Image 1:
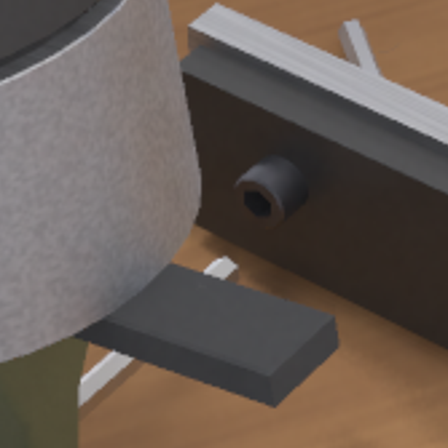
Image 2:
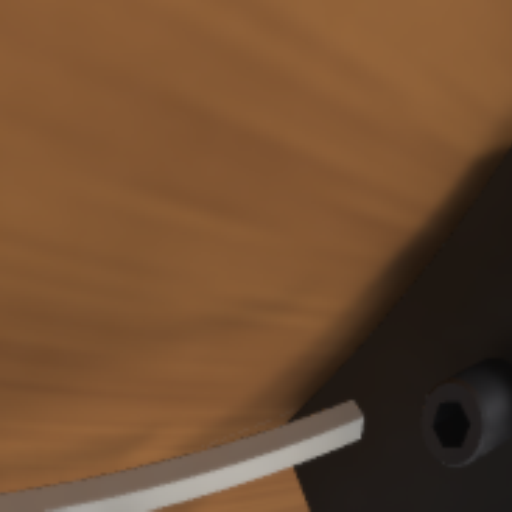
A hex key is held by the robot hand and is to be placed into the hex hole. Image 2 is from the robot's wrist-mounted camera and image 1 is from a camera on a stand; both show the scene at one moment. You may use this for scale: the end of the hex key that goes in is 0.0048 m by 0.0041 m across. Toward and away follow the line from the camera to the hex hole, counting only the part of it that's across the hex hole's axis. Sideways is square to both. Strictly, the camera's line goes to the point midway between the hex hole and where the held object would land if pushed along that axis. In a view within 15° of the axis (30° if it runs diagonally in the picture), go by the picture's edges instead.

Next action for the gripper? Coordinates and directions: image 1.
Roll the hex key 11 deg clockwise, as seen from its rear end. Shift the hex key 5 mm up in the image and 4 mm toward the camera. Then guide it straight in.

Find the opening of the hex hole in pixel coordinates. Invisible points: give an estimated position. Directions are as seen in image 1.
(257, 204)

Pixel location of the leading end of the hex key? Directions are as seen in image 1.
(229, 268)

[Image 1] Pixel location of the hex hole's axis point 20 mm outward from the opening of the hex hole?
(178, 272)

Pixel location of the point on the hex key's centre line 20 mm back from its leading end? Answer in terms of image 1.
(149, 339)

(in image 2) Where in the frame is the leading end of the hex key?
(351, 420)

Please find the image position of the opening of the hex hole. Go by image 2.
(450, 424)

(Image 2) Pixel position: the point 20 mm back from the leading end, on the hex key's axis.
(172, 480)

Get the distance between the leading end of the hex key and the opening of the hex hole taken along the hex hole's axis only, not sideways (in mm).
10

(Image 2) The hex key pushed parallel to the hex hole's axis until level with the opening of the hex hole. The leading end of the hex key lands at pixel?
(419, 390)

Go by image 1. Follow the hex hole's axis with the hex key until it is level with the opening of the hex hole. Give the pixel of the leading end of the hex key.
(266, 235)
